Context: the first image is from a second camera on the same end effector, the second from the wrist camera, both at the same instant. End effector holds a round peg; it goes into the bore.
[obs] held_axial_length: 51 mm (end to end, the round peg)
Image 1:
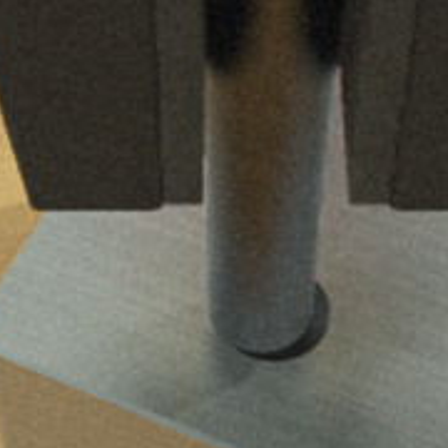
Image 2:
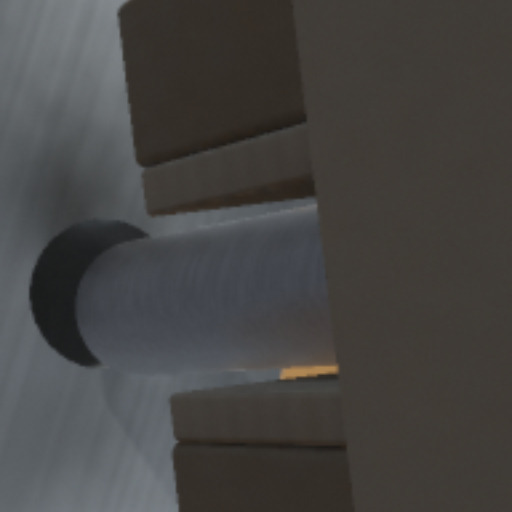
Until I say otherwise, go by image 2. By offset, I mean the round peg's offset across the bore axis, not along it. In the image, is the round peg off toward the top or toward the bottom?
Bottom
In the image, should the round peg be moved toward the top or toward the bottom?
Top
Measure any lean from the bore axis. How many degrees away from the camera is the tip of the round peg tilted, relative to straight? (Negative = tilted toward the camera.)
-3°
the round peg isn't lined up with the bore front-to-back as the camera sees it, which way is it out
back, away from the camera
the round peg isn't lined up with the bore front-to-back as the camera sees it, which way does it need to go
forward, toward the camera
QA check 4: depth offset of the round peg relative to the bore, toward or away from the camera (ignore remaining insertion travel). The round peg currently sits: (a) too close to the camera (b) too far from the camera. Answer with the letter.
b
